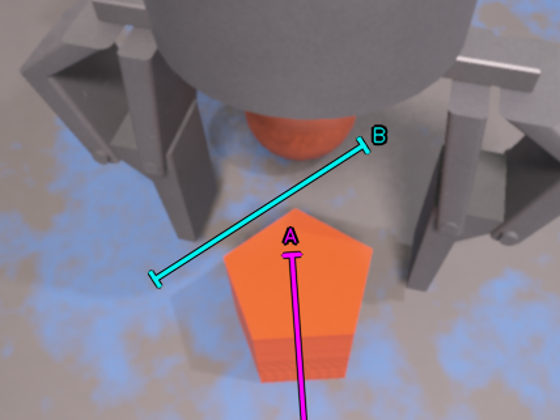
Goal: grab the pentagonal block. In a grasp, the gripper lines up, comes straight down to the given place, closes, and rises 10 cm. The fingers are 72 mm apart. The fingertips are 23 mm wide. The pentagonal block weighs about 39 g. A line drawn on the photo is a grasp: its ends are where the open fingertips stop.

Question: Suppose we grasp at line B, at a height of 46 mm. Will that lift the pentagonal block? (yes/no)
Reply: no
